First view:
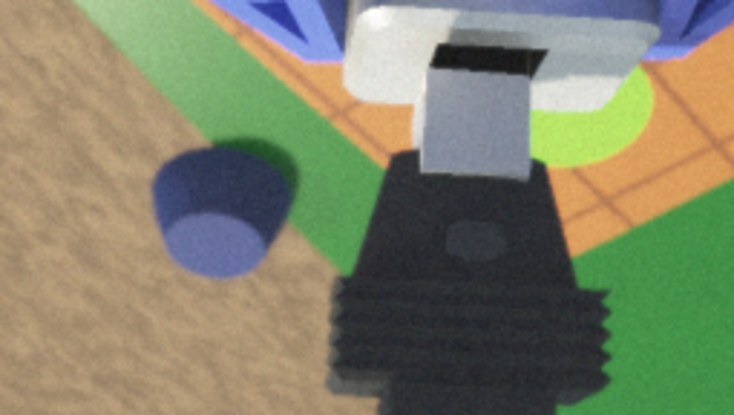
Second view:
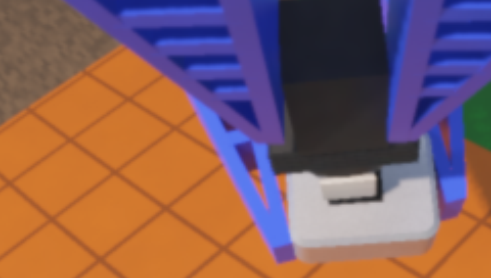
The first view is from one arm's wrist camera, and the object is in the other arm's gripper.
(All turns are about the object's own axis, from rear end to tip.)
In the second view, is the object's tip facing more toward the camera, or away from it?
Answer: away
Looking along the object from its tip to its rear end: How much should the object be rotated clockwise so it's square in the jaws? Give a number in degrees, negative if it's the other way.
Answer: -4
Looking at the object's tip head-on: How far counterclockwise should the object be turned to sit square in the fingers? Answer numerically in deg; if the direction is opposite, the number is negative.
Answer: 4
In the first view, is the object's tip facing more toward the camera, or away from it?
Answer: away
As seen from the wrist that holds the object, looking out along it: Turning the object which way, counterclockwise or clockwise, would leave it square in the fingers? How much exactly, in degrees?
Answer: clockwise, 4°
